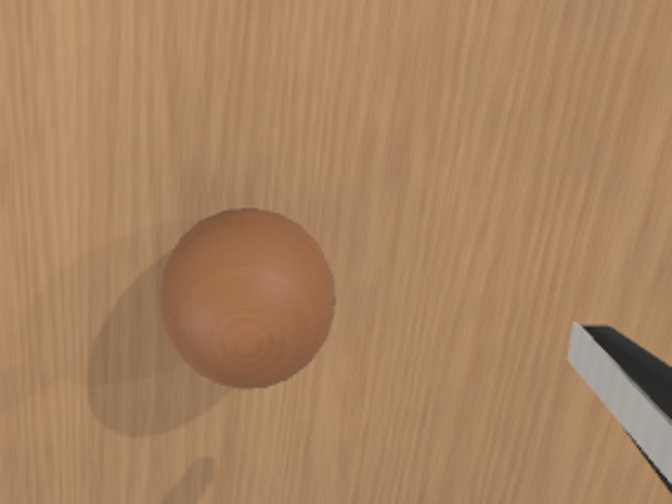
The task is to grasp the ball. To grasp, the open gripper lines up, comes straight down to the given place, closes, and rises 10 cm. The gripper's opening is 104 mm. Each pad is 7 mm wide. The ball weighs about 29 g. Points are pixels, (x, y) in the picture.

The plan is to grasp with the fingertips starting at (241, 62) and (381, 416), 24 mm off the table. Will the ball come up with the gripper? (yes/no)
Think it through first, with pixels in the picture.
Way in: clear.
The fingers overlap it by 13 mm from their tips.
They only catch its edge, so the first finger pushes it aside.
Answer: no
